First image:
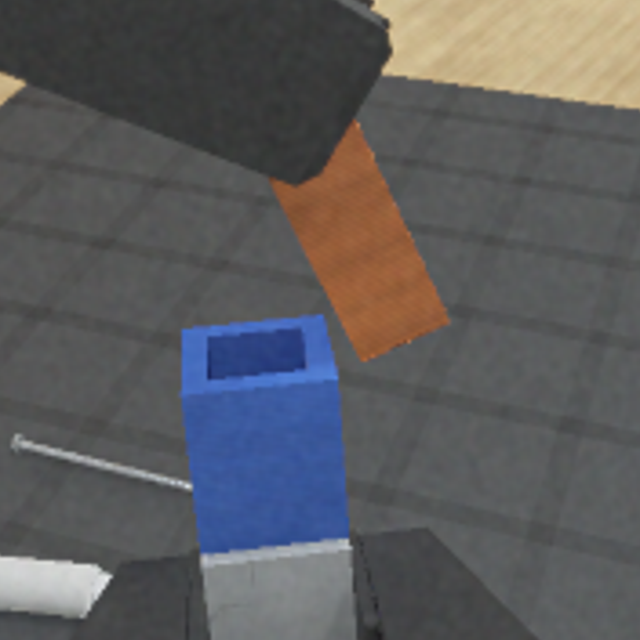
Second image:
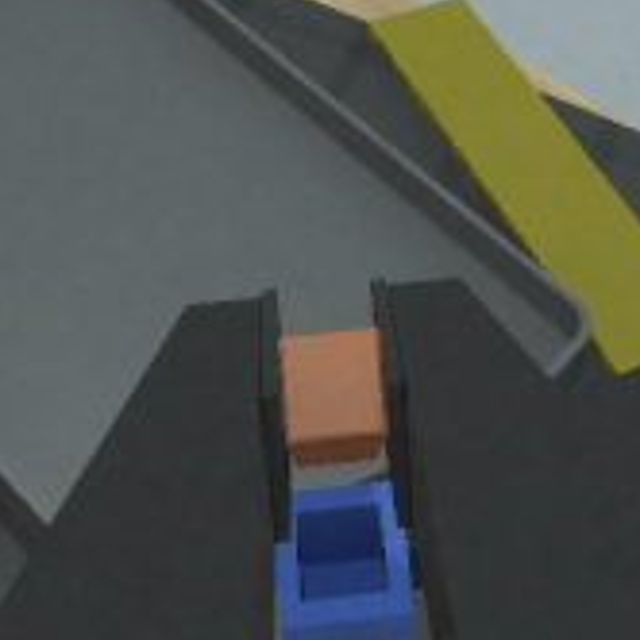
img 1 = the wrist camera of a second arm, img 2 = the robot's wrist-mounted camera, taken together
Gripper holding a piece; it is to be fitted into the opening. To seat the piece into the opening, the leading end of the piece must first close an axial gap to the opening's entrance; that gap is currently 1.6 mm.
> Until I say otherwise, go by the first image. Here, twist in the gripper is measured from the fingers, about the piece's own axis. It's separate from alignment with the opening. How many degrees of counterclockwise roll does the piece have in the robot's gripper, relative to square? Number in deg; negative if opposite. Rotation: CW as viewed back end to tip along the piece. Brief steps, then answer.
Across its tip, its midline runs from (356, 343) to (442, 304)
Square in the fingers, that would run from (356, 343) to (442, 304)
So it's rolled about 0°
Answer: 0

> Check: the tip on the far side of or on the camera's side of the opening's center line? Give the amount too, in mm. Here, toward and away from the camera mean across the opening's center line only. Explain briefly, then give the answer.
The first image: tip at (399, 324), opening at (256, 352)
The second image: tip at (333, 422), opening at (341, 551)
Let g be the gap along the axis, d the offset away from the first image's camera, and s the offset to the right in the first image
s ≈ 13.6 mm
In the first image it looks 1.3 mm out along the axis: 0.9 g + 0.44 d - 0.03 s = 1.3
In the second image it looks 0.5 mm across the axis (right is positive): -1.0 d + 0.07 s = 0.5
Solving: g = 1.7 mm, d = 0.5 mm
Answer: far side, 0.5 mm

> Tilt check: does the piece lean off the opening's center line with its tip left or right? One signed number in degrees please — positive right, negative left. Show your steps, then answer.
Tip at (399, 324)
10 mm back along its center line: (356, 236)
If it were straight, that would be at (394, 225)
The difference has a component of 38.5 px left
At about 10.96 px/mm, that's 38.5 / 10.96 = 3.5 mm
Its back end leans asin(3.5 / 10) = 20° that way, so its tip points right
Answer: +20

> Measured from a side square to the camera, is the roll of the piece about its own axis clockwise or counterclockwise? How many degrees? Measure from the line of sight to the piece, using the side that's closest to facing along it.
clockwise, 3°

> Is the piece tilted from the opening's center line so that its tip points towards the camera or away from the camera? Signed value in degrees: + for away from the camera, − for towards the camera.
+2
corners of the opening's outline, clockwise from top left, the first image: (206, 336), (301, 327), (309, 369), (207, 380)
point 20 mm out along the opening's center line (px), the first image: (236, 150)
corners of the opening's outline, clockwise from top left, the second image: (294, 512), (380, 503), (389, 591), (300, 602)
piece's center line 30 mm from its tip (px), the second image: (333, 395)
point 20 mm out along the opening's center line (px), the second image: (333, 472)
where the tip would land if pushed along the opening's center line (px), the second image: (334, 428)
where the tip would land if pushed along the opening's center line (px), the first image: (400, 339)
